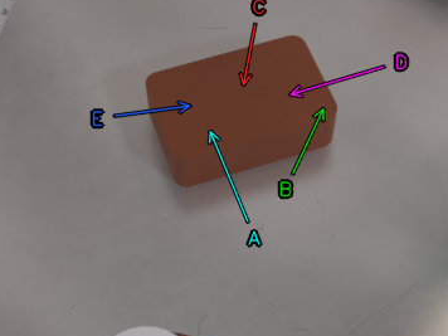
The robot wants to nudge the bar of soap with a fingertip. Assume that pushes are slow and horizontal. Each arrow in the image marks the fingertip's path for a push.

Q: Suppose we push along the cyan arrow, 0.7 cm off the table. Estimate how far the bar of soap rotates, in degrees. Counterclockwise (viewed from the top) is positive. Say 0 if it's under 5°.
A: -26
